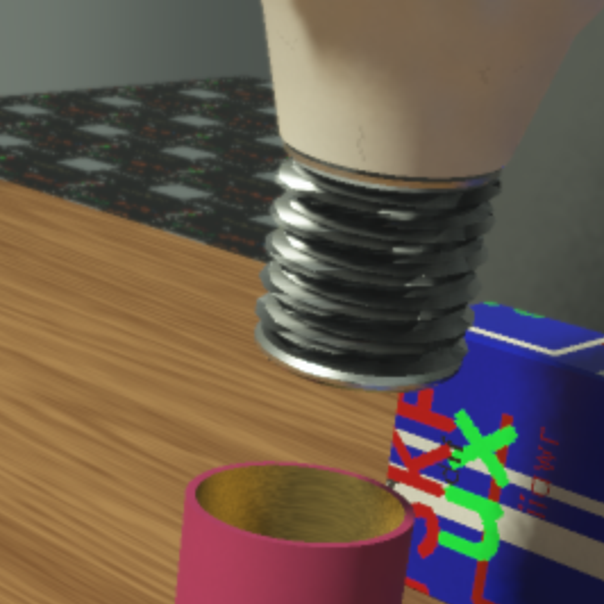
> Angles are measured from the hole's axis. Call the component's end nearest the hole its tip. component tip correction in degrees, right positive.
2
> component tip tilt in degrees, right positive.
-2
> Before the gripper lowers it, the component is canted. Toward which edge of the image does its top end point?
Right
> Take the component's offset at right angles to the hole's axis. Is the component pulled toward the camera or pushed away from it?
pulled
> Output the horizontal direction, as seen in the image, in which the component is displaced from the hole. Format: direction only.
right
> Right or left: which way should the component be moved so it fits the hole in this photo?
left
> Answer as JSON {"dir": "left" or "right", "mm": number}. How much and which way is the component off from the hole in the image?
{"dir": "right", "mm": 4.6}
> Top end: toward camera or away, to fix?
away
